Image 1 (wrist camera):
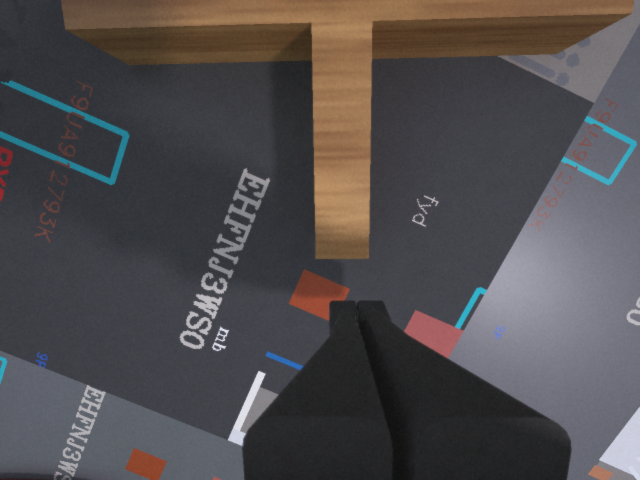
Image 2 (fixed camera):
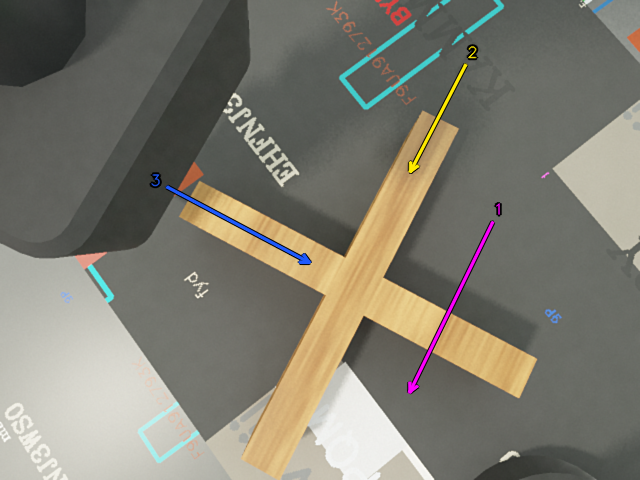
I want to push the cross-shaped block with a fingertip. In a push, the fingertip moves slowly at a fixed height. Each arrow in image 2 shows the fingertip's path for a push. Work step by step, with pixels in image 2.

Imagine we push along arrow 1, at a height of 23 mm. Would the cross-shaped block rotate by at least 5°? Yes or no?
Center of mass: (351, 285)
Path: (492, 222) to (409, 391)
Looking along the push, its line passes 44 mm left of the center of mass.
Pushing on the left turns it clockwise.
Answer: Yes
